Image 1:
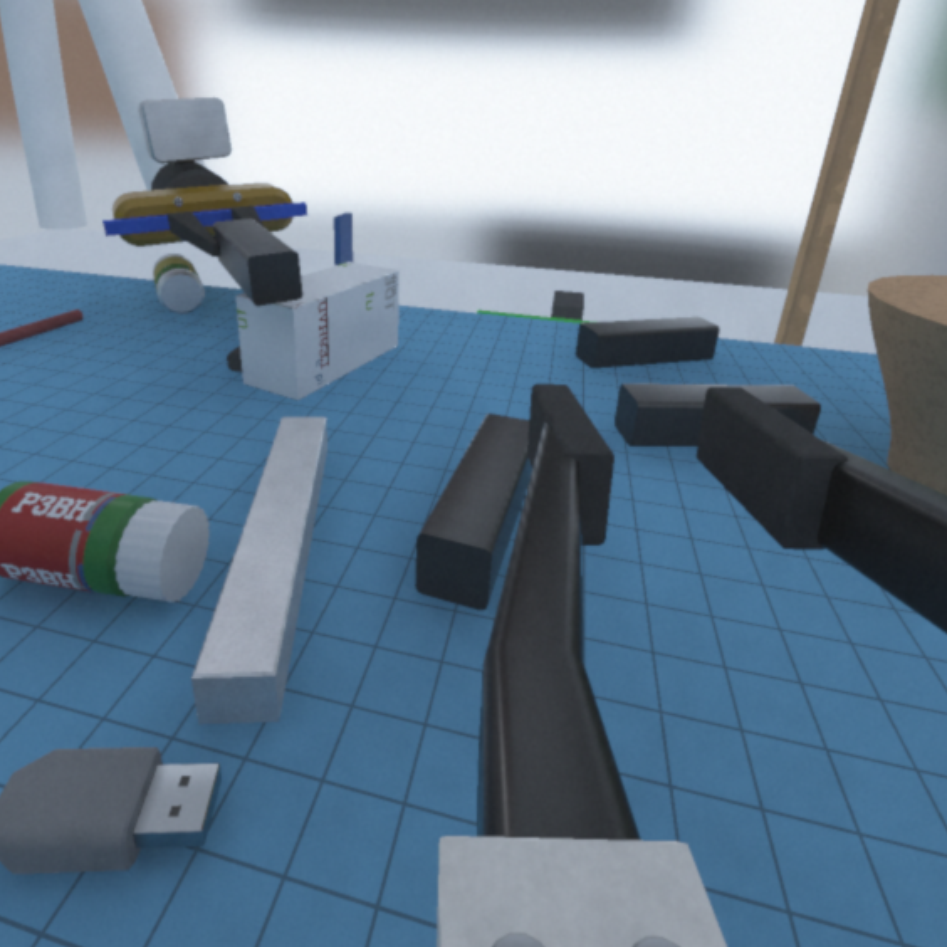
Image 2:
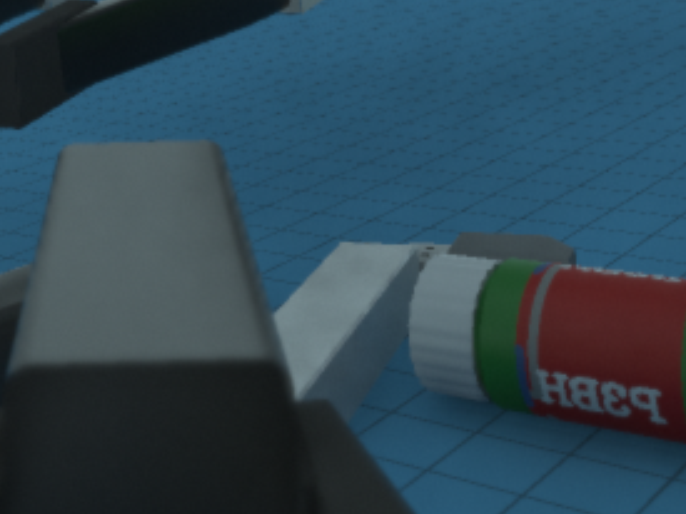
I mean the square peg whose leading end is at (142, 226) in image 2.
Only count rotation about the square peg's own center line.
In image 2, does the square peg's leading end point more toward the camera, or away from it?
away
